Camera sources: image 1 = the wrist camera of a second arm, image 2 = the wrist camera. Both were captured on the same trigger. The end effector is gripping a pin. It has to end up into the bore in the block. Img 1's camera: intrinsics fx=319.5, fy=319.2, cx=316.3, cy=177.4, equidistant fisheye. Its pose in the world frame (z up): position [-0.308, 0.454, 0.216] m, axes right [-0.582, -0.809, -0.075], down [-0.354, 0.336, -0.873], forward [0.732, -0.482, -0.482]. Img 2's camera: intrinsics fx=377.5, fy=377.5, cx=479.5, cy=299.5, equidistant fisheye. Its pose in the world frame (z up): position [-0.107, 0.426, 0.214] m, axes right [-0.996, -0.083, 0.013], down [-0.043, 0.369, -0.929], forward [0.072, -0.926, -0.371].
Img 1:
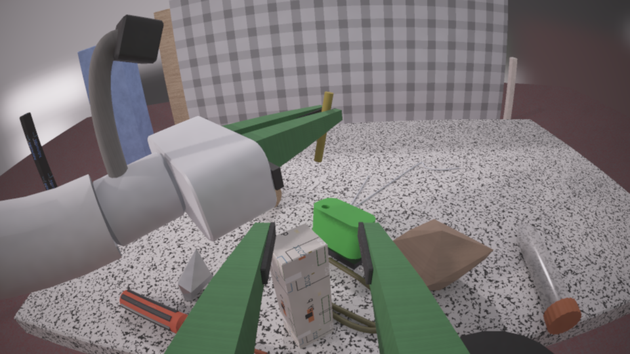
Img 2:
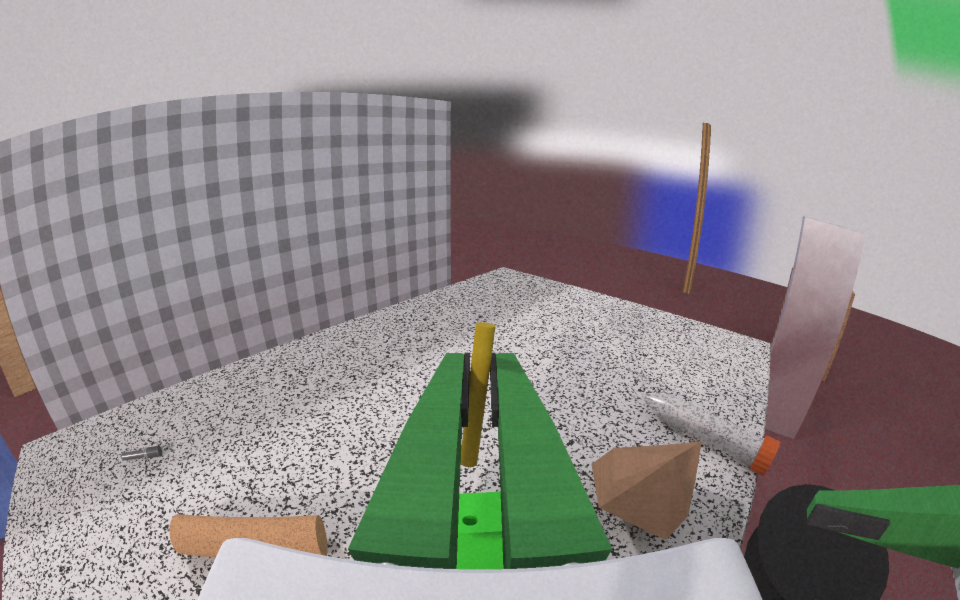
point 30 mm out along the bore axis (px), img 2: x=469, y=478
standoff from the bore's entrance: 50.1 mm
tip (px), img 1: x=317, y=160
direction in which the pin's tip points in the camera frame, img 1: [-0.15, 0.89, 0.43]
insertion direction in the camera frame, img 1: [-0.05, 0.93, 0.37]

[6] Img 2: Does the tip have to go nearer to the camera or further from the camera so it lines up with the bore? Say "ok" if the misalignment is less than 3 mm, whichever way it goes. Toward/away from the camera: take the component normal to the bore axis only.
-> further

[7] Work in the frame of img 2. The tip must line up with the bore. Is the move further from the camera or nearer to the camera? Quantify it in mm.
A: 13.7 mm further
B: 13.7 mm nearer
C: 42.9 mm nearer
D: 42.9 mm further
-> A
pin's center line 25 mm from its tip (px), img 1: x=322, y=134
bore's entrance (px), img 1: x=325, y=206
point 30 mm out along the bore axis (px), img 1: x=327, y=178
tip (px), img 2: x=468, y=462
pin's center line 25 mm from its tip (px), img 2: x=474, y=412

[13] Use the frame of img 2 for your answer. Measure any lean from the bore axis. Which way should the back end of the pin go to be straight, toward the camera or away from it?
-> Toward the camera, by 1.6°.

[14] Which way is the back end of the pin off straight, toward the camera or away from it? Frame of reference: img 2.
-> Away from the camera, by 1.6°.

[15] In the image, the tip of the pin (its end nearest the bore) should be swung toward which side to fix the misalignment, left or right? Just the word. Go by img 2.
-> right

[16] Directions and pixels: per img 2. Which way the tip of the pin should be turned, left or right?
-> It should be turned to the right.

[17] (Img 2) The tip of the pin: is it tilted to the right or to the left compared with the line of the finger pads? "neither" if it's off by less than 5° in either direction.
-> left
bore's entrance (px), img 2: x=470, y=520
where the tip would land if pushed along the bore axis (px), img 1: x=315, y=210
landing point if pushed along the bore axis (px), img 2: x=470, y=538
